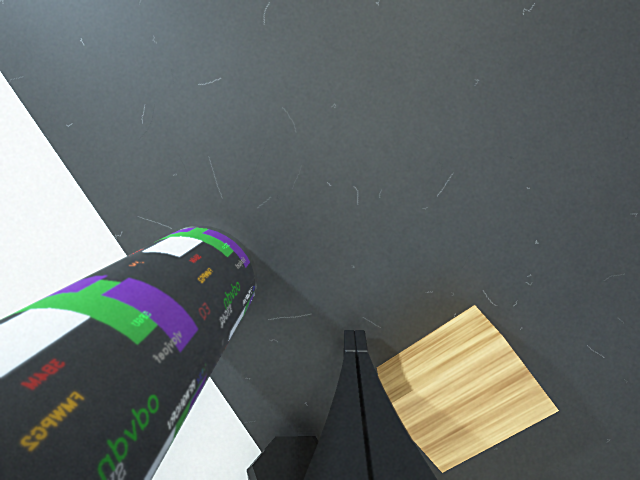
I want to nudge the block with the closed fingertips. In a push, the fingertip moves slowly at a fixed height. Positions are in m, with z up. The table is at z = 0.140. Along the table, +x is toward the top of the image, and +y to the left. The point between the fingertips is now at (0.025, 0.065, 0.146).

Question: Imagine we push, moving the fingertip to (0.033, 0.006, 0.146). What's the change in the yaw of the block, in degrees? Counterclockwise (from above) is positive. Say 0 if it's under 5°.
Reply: -21
